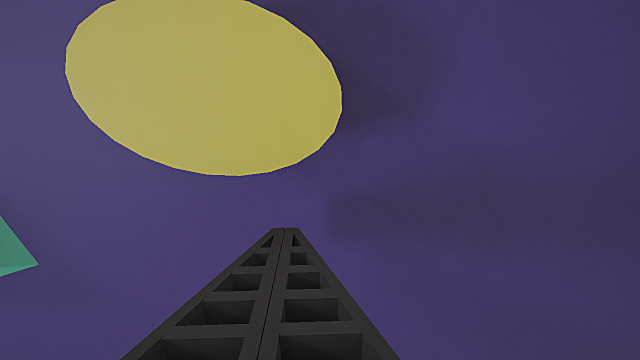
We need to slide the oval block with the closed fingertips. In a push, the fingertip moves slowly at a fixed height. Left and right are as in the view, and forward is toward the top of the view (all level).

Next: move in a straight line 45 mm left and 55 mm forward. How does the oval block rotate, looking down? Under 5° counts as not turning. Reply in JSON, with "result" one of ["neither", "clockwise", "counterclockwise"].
{"result": "clockwise"}
